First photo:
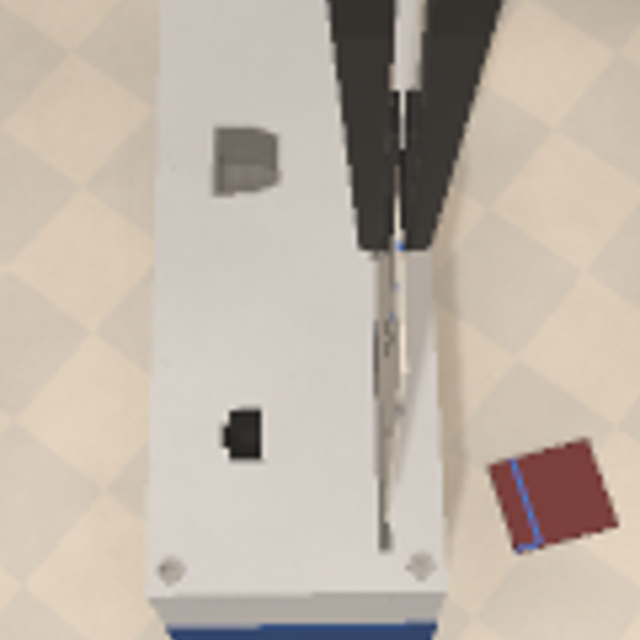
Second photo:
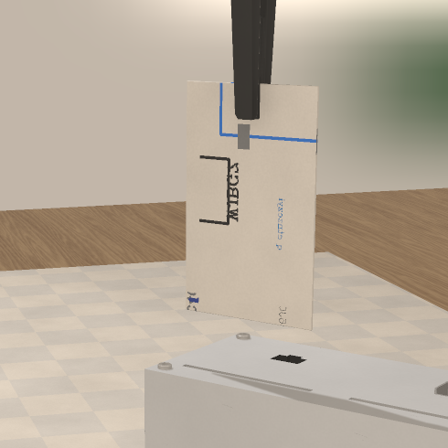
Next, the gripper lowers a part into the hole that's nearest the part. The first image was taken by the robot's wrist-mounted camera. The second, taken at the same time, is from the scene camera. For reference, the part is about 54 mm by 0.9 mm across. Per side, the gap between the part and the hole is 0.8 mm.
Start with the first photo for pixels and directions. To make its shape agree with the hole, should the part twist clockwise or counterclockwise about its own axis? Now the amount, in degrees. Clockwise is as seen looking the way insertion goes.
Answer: 0°
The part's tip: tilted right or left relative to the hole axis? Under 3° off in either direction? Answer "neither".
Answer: neither
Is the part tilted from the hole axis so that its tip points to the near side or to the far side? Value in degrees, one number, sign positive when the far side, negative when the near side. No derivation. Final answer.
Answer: 0
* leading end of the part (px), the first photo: (382, 398)
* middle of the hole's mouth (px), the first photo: (381, 431)
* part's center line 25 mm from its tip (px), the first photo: (385, 354)
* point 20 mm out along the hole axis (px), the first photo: (383, 401)
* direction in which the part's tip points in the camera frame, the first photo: [0.03, 0.32, 0.95]
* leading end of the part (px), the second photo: (246, 319)
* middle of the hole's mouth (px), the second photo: (245, 377)
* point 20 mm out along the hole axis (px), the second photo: (246, 325)
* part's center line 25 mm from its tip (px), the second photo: (248, 252)
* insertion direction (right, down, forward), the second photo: [0.02, 0.97, 0.24]
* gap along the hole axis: 22.1 mm
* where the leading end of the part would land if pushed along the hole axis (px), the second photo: (246, 377)
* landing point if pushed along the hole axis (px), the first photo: (379, 432)
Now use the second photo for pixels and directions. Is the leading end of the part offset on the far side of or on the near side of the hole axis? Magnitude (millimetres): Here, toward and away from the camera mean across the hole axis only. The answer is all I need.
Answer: 0.4 mm to the far side
